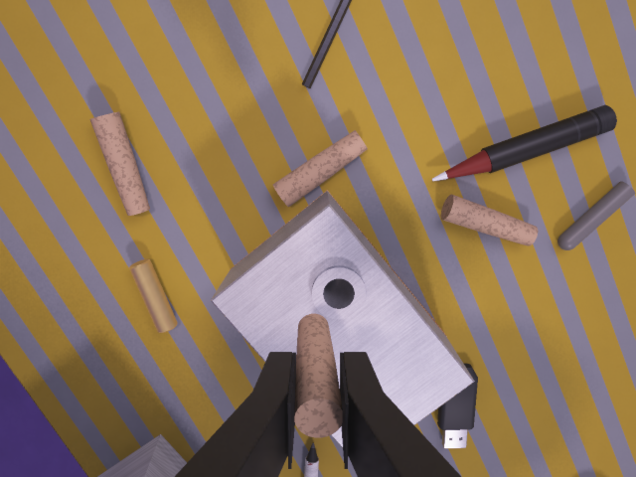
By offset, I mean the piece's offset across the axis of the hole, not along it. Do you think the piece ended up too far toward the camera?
No
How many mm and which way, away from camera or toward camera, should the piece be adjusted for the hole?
2 mm toward the camera.
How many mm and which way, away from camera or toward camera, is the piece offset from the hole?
2 mm away from the camera.
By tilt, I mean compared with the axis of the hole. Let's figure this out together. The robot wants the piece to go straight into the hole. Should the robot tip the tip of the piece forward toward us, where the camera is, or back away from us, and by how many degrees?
Back away from us, 12 degrees.
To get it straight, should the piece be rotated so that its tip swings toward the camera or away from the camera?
Away from the camera
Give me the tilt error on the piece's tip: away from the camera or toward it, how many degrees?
Toward the camera, 12°
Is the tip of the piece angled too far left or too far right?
Too far left
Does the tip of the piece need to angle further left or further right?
Further right
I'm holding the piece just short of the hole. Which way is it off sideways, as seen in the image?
Left.
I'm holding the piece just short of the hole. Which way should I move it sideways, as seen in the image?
Right.
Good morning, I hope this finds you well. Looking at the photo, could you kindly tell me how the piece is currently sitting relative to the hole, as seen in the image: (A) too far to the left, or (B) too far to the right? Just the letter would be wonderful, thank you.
A
